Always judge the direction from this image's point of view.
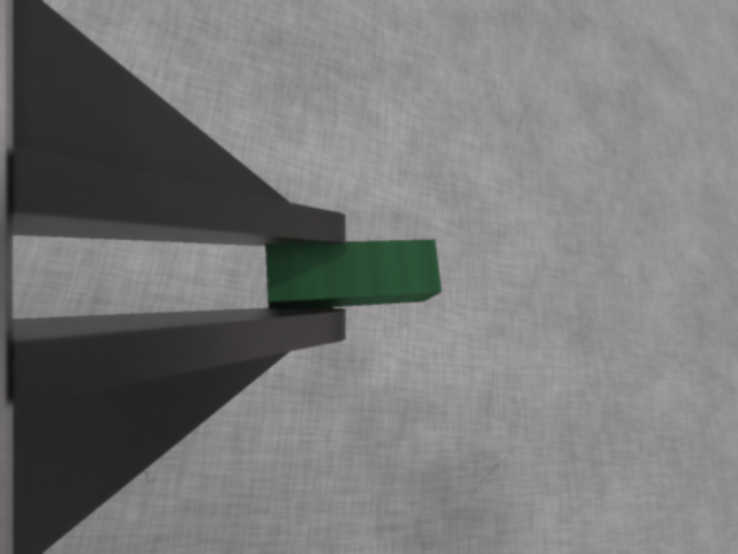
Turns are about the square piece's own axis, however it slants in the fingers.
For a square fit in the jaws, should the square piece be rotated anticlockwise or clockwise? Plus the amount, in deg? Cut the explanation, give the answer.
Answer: Clockwise, 13°
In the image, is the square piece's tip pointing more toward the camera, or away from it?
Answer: Away
